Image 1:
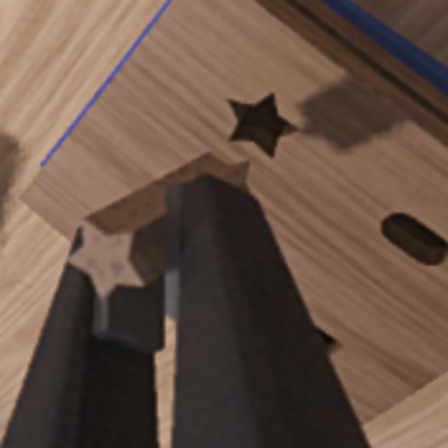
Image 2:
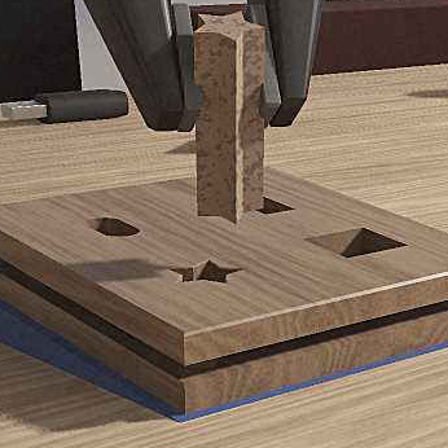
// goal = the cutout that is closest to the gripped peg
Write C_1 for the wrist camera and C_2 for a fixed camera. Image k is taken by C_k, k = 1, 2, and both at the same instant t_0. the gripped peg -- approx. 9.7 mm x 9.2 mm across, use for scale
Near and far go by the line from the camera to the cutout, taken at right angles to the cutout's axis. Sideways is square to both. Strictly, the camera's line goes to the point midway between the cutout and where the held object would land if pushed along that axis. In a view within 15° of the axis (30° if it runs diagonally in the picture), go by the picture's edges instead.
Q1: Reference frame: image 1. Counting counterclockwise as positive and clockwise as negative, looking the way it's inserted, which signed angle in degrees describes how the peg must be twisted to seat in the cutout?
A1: 18.3°
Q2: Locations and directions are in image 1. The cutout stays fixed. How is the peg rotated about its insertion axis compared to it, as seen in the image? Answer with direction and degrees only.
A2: clockwise 18.3 degrees
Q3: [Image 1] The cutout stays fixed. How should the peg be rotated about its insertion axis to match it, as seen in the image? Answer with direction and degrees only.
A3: counterclockwise 18.3 degrees
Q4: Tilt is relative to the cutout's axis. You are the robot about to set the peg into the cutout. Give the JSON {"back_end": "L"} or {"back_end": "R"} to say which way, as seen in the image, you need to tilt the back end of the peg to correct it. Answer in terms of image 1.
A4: {"back_end": "R"}
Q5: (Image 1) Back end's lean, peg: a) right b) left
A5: b
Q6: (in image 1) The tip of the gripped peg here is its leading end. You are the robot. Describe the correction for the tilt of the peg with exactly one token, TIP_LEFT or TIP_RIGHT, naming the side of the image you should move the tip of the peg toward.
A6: TIP_LEFT
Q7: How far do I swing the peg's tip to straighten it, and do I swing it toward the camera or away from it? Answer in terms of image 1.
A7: 11.0°, toward the camera
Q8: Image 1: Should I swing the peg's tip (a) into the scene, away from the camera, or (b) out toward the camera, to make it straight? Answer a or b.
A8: b
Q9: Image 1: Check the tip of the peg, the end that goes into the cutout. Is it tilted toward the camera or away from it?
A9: Away from it
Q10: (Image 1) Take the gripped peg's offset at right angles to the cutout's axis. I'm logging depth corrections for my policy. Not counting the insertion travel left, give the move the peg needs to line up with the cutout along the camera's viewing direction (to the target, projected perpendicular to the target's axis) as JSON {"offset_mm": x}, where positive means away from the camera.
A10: {"offset_mm": -4.8}
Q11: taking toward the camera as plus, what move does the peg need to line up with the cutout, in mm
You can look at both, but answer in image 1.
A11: +4.8 mm
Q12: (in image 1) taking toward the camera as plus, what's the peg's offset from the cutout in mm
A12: -4.8 mm
